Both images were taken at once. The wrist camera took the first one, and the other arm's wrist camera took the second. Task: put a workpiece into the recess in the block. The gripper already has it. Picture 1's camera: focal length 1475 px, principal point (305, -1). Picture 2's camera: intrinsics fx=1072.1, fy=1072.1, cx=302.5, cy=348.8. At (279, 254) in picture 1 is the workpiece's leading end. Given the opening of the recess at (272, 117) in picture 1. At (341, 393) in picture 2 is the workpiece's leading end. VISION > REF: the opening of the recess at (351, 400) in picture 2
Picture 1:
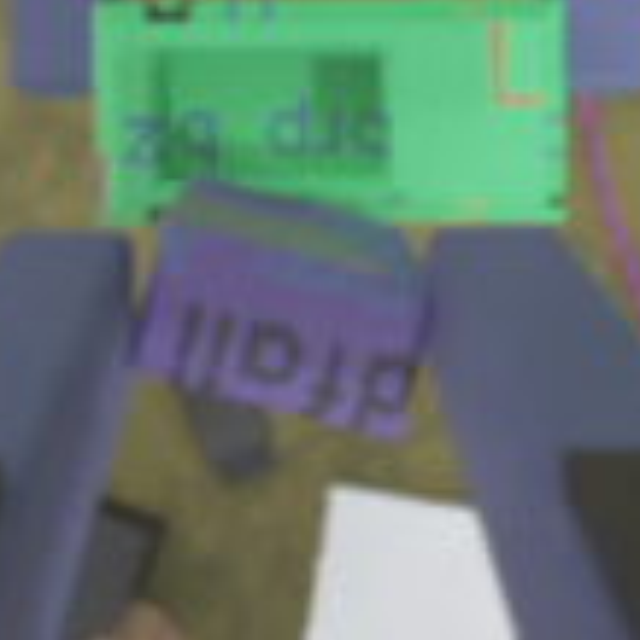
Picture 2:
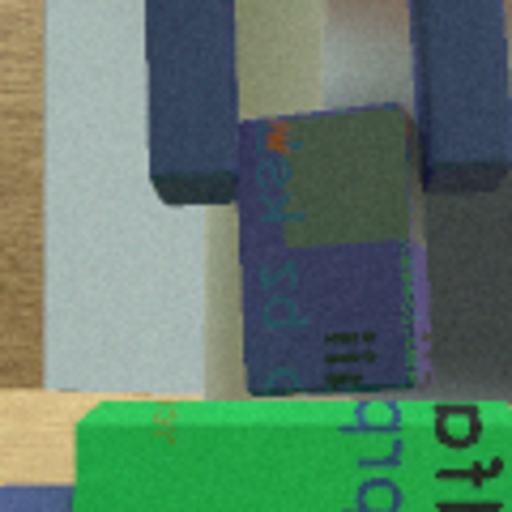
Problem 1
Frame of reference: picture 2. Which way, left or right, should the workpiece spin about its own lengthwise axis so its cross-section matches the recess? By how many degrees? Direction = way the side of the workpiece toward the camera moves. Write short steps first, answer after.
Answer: Across its tip, its midline runs from (267, 396) to (418, 389)
Matched to the recess, that would run from (263, 396) to (419, 389)
So it's rolled about 16° left
=> Right, 16°
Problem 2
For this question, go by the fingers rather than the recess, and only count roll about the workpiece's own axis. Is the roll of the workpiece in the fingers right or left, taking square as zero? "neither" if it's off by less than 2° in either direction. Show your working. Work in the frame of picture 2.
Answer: Across its tip, its midline runs from (267, 396) to (418, 389)
Square in the fingers, that would run from (263, 396) to (419, 389)
So it's rolled about 16° left
=> Left
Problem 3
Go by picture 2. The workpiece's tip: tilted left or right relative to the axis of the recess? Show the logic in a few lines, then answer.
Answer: Tip at (341, 393)
30 mm back along its center line: (330, 167)
If it were straight, that would be at (340, 167)
The difference has a component of 10.1 px left
At about 7.53 px/mm, that's 10.1 / 7.53 = 1.3 mm
Its back end leans asin(1.3 / 30) = 2° that way, so its tip points right
=> Right
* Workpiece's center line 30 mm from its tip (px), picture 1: (280, 315)
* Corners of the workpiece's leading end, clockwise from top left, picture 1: (196, 180), (390, 231), (363, 329), (169, 278)
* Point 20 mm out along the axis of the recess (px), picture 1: (261, 134)
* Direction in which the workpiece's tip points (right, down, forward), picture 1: [-0.02, 0.01, 1.00]
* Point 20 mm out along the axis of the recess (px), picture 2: (351, 233)
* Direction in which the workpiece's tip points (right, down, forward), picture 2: [0.04, 1.00, -0.05]
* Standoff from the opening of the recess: 1.0 mm
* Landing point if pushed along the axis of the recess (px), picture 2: (341, 401)
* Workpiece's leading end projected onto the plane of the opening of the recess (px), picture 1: (280, 253)
